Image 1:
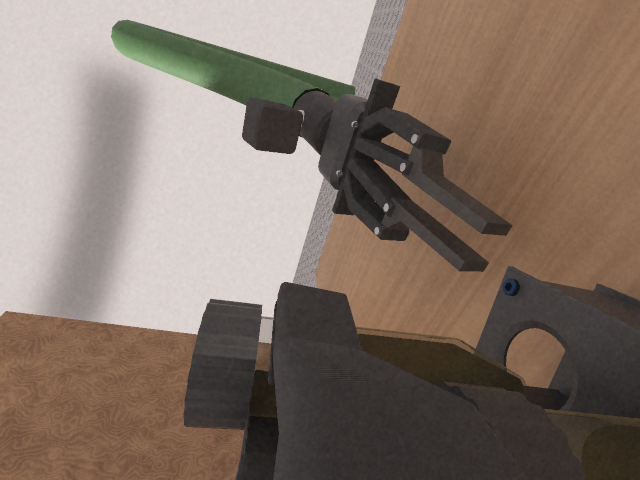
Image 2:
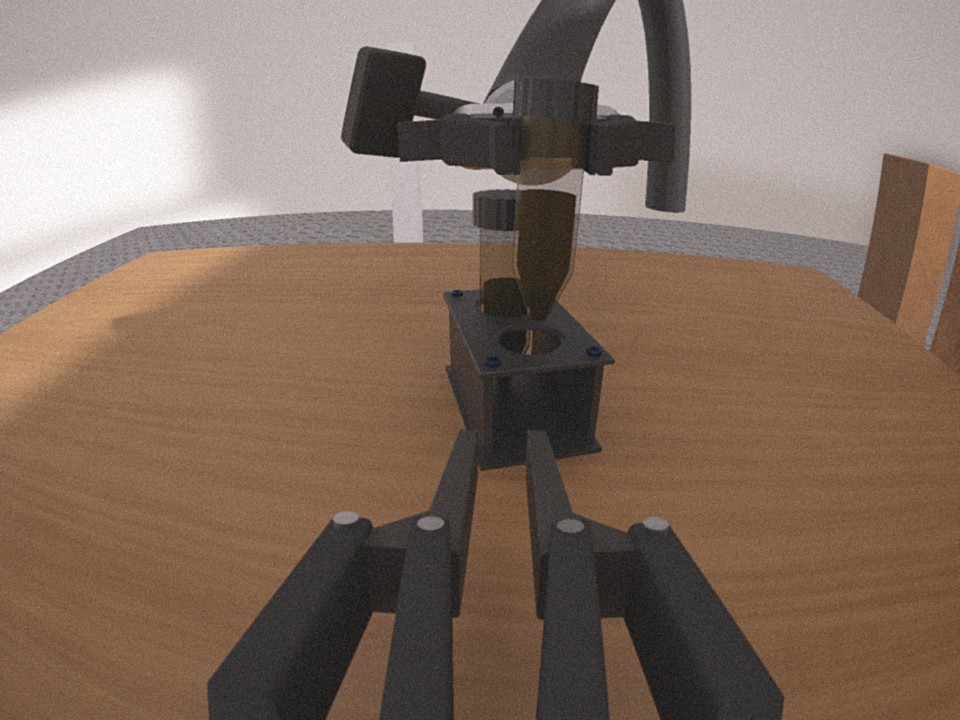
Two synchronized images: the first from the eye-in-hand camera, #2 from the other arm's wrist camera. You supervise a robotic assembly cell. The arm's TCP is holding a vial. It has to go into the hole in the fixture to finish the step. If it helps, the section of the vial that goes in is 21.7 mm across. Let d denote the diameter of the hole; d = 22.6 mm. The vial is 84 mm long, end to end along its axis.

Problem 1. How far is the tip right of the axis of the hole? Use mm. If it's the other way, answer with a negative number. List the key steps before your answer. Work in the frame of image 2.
Tip at [537, 320], hole at [529, 338]
Gap along the axis ≈ 5.1 mm
Pushed straight in, it lands at [537, 333]
Its miss has a component of 7.3 px right
Scale that way ≈ 2.76 px/mm
Offset = 7.3 / 2.76 = 2.6 mm
Answer: 2.6
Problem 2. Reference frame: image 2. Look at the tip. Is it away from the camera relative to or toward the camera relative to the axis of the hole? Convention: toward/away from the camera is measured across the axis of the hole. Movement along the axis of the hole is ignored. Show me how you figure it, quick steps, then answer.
Image 2: tip at [537, 320], hole at [529, 338]
Image 1: tip at [519, 386], hole at [531, 368]
Let g be the gap along the axis, d the offset away from image 2's camera, and s the offset to the right in image 2
s ≈ 2.6 mm
In image 2 it looks 6.4 mm out along the axis: 0.91 g + 0.42 d = 6.4
In image 1 it looks 3.1 mm out along the axis: 0.7 g - 0.46 d + 0.55 s = 3.1
Solving: g = 5.1 mm, d = 4.2 mm
Answer: Away
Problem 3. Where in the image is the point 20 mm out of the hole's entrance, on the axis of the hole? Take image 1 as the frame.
[469, 360]
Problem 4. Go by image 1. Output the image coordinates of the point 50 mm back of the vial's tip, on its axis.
[342, 370]
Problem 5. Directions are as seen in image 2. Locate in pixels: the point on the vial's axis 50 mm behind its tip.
[549, 182]
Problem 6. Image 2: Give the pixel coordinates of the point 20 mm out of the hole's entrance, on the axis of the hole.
[531, 285]
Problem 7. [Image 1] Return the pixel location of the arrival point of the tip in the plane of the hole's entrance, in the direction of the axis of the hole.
[534, 388]
